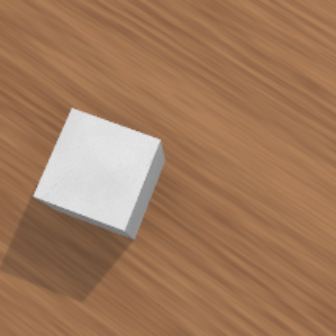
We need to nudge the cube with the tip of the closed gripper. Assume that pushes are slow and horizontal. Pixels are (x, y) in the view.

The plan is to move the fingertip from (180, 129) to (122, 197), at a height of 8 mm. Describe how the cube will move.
It slides, and turns clockwise by about 45° (seen from above).
